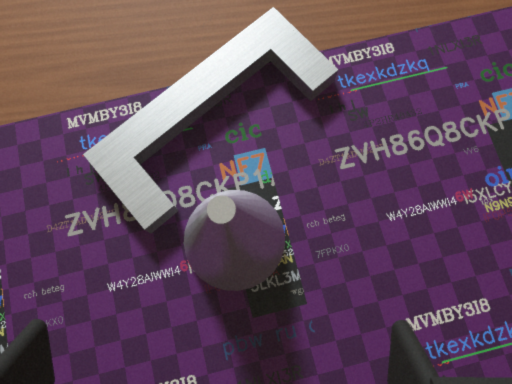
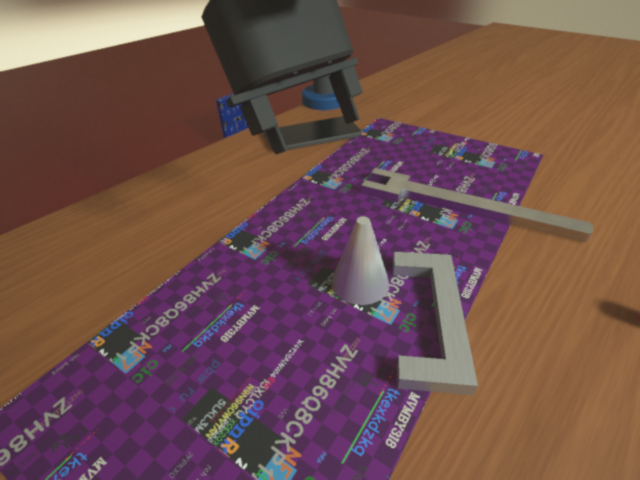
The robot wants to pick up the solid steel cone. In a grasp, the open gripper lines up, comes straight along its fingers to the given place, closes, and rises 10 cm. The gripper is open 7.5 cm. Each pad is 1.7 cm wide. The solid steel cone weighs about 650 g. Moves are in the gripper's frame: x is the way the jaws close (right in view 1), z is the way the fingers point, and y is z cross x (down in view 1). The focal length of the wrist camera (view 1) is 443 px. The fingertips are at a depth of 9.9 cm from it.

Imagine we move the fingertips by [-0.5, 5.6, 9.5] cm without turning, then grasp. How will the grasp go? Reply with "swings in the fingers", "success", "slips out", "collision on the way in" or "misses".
misses

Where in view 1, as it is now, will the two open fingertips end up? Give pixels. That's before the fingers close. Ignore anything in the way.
[150, 330] and [312, 331]

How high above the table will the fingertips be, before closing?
3.4 cm

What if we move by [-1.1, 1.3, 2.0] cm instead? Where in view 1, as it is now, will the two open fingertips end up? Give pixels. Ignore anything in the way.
[51, 348] and [323, 349]

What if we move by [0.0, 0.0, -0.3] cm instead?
[47, 358] and [391, 360]

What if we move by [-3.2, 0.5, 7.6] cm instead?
[61, 244] and [251, 244]

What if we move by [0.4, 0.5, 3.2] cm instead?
[116, 298] and [369, 299]

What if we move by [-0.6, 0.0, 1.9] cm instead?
[63, 307] and [346, 308]

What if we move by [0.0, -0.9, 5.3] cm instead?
[121, 231] and [347, 231]
